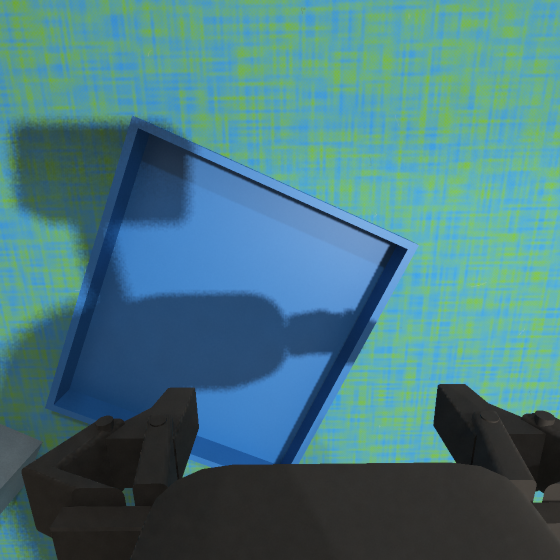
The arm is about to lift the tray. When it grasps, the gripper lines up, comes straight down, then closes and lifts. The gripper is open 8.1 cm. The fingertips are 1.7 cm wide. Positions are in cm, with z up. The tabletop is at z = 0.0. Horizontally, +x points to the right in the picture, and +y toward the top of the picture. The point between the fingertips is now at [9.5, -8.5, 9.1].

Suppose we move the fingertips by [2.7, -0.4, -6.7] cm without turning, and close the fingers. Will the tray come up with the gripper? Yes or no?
No

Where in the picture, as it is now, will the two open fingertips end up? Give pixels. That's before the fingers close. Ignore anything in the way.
[278, 336] and [435, 333]

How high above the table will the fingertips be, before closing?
2.3 cm
